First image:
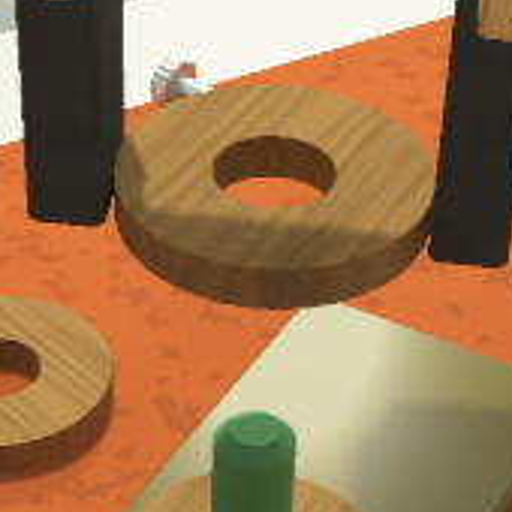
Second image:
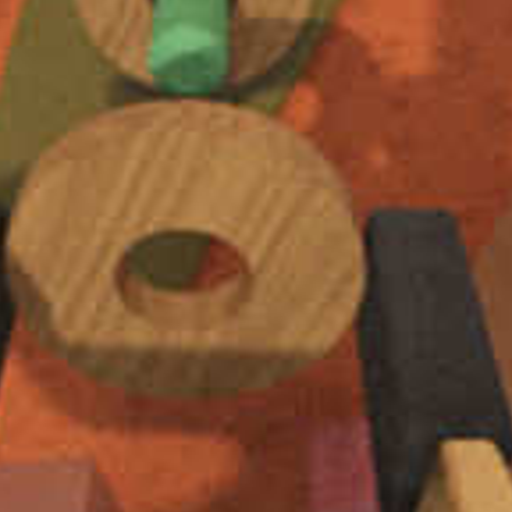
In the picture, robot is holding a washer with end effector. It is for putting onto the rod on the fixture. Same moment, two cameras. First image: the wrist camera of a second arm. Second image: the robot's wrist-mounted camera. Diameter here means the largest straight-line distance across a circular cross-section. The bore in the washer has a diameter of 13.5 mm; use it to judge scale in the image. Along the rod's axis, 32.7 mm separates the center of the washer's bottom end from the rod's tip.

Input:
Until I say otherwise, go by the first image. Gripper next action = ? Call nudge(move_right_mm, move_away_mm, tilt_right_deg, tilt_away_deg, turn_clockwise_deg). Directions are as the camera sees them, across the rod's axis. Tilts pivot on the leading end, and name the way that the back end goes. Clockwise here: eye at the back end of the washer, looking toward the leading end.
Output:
nudge(-0.9, 0.9, 0, 0, 0)
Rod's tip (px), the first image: (255,428)
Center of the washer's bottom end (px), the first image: (272,212)
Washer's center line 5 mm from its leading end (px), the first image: (274,174)
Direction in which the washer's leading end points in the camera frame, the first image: [-0.03, 0.74, 0.67]
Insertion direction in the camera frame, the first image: [-0.03, 0.74, 0.67]
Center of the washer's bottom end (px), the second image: (185,245)
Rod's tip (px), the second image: (187,71)
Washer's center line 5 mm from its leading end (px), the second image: (183,278)
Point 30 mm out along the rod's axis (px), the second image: (176,222)
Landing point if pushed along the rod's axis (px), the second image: (195,76)
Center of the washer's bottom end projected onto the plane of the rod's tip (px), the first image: (262,433)
